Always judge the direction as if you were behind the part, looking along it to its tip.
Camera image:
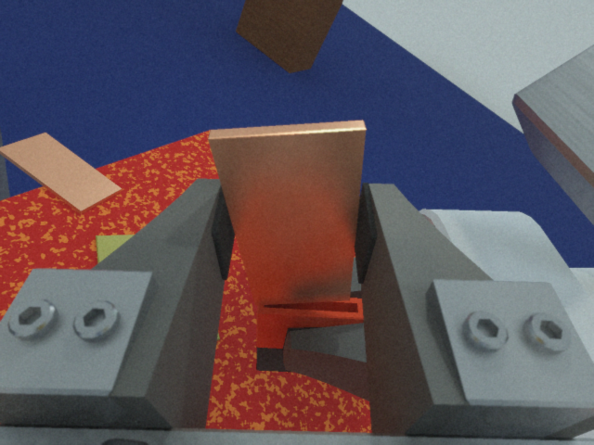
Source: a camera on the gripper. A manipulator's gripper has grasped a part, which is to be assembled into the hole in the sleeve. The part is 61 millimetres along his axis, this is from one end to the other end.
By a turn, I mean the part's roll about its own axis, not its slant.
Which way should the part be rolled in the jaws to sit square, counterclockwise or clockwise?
Clockwise
